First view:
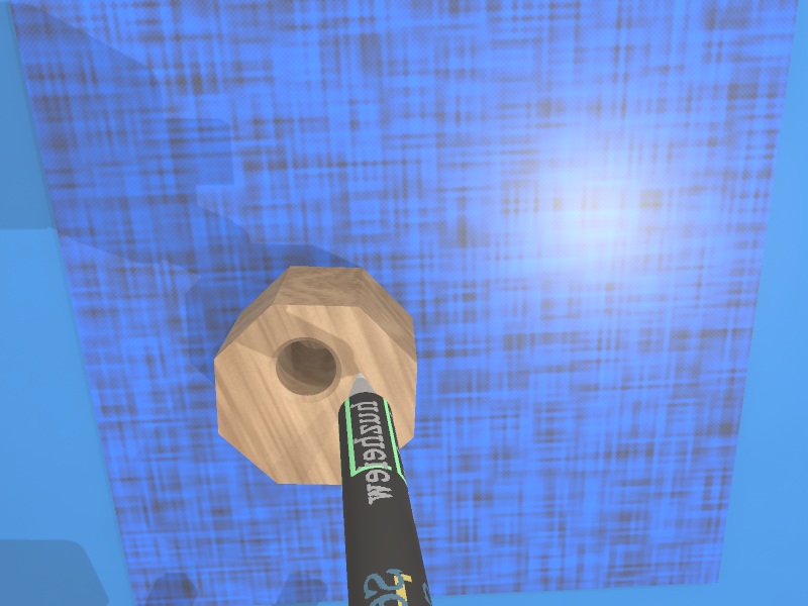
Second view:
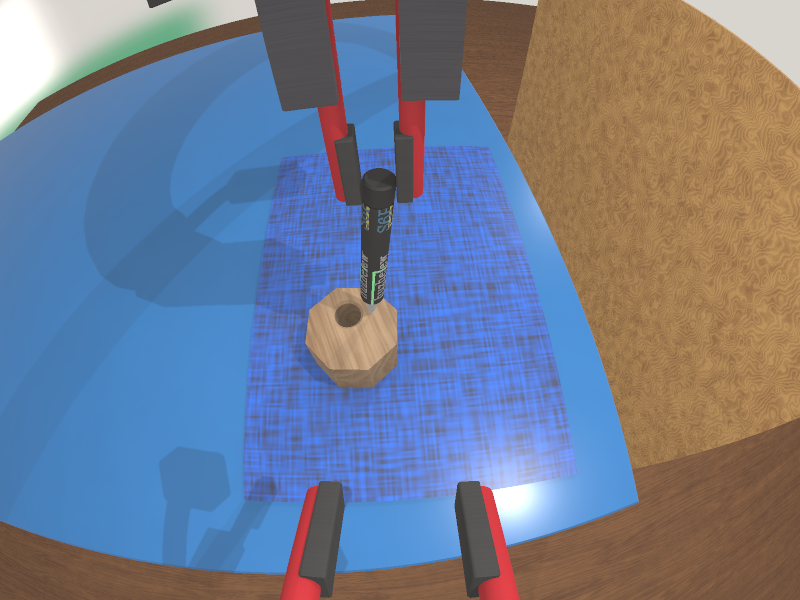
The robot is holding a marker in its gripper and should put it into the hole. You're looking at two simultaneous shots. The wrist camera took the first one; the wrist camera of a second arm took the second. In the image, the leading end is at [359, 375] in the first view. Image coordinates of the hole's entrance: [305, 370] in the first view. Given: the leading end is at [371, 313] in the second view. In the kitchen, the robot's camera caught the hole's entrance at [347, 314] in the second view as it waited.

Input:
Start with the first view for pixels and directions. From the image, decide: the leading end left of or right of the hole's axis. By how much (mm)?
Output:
17.2 mm right
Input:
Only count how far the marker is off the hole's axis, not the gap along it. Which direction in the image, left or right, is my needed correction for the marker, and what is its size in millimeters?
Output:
Left, 17.2 mm
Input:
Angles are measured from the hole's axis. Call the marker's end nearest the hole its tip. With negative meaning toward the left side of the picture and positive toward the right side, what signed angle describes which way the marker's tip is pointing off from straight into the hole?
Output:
-5°
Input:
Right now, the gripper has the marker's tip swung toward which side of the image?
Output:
Left
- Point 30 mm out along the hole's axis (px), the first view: [293, 416]
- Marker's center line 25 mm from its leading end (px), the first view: [364, 412]
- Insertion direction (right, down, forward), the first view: [-0.02, -0.33, 0.94]
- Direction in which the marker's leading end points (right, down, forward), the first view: [-0.12, -0.33, 0.94]
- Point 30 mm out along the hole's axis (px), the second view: [341, 292]
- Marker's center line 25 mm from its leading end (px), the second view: [372, 296]
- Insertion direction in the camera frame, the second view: [0.00, 0.48, 0.88]
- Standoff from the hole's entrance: 1.3 mm
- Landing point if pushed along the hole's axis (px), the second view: [371, 314]
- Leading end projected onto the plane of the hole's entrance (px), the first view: [359, 373]
